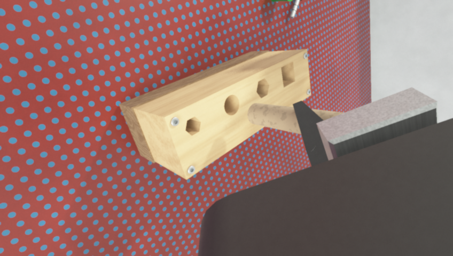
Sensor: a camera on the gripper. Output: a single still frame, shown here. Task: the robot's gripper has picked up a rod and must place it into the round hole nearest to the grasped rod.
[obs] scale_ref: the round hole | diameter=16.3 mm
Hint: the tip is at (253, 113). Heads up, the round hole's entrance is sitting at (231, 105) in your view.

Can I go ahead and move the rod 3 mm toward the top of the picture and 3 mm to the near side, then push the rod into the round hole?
Not yet. Tilt the rod's rear end 7.2° to the far side, pivoting on its tip. Then make that move, and slide it straight in.
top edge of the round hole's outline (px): (233, 94)
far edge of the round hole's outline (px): (239, 106)
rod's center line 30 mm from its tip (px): (285, 118)
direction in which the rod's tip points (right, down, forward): [-0.57, -0.15, 0.81]
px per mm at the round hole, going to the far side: 0.9
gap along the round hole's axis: 21 mm
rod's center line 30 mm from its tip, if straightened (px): (288, 119)
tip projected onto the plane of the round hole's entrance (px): (234, 110)
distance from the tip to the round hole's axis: 5 mm
